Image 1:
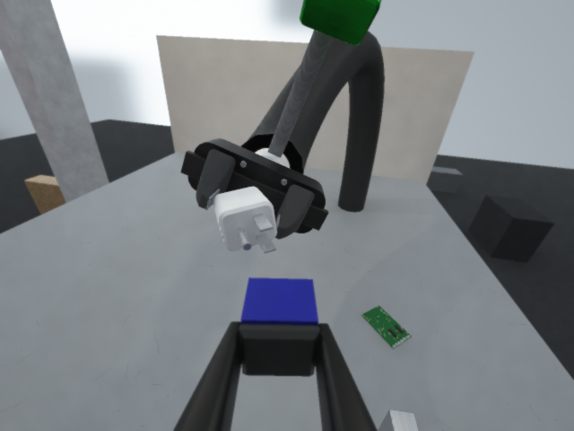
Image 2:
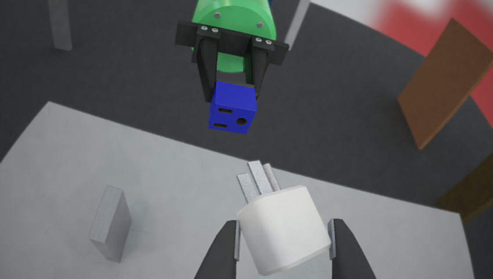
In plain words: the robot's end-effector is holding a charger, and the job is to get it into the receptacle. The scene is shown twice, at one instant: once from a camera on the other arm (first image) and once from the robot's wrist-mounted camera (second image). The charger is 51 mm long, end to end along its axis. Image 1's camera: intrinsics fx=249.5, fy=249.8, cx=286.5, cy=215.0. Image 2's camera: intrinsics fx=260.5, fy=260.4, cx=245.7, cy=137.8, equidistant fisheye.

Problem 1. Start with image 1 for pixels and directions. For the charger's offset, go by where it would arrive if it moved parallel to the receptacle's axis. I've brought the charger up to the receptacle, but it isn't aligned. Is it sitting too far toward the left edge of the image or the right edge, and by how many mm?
The left edge, 11.6 mm
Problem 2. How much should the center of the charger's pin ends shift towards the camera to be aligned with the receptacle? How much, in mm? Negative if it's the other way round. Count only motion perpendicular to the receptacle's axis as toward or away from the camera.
-3.0
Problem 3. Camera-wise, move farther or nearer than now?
Farther
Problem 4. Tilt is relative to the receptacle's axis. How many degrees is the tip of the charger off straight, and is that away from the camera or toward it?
5.8°, toward the camera
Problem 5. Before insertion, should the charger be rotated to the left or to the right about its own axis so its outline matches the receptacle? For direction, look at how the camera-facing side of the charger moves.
right
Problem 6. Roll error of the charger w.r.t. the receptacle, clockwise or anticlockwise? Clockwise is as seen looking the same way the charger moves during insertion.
clockwise
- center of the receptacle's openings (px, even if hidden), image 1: (280, 298)
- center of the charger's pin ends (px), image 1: (259, 243)
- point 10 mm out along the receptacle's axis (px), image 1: (280, 280)
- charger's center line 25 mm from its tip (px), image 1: (247, 222)
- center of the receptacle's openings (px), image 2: (231, 120)
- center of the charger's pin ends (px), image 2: (255, 166)
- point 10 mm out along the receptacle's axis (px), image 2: (231, 133)
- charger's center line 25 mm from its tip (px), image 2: (275, 212)
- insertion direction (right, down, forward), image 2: [-0.04, -0.78, 0.62]
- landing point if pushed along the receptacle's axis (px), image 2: (252, 118)
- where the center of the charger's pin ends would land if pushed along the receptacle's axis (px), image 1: (250, 290)
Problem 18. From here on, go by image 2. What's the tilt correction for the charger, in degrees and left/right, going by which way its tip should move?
18.9° right
